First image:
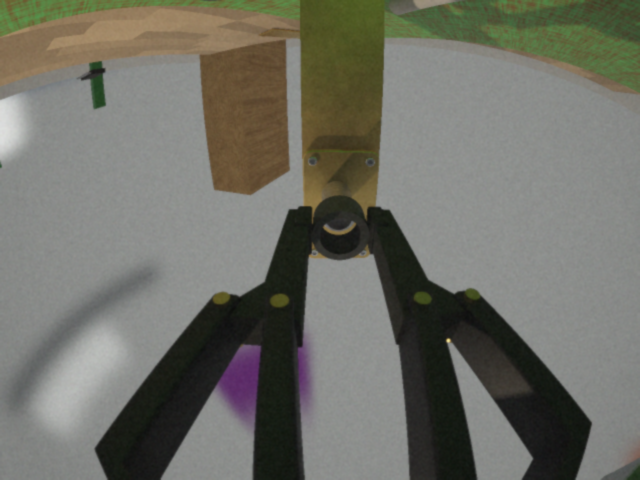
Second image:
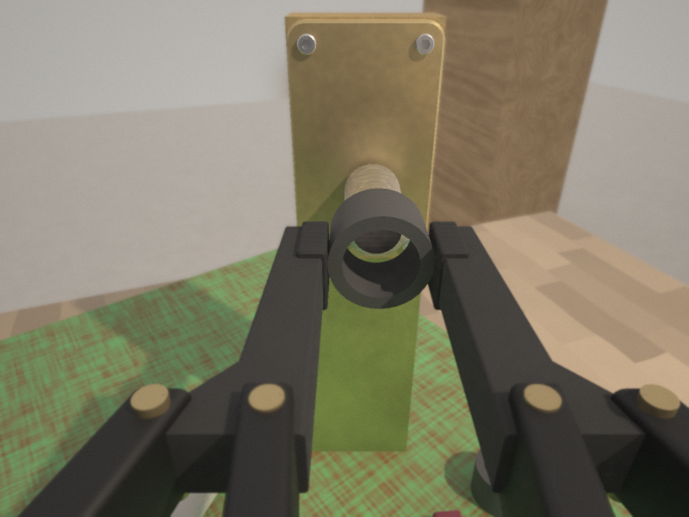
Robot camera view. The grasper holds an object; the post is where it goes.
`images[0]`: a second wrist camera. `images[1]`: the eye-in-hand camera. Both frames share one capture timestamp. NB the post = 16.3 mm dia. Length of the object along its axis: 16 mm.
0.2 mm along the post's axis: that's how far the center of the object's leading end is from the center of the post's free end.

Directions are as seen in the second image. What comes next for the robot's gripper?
It's lined up and straight, so slide it straight on.
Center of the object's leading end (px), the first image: [338, 218]
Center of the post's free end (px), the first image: [338, 218]
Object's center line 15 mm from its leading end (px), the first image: [340, 235]
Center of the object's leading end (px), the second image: [377, 232]
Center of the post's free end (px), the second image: [376, 232]
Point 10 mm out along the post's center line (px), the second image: [379, 251]
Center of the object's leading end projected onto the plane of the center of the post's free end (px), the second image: [377, 232]
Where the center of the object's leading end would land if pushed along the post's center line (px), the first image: [338, 218]
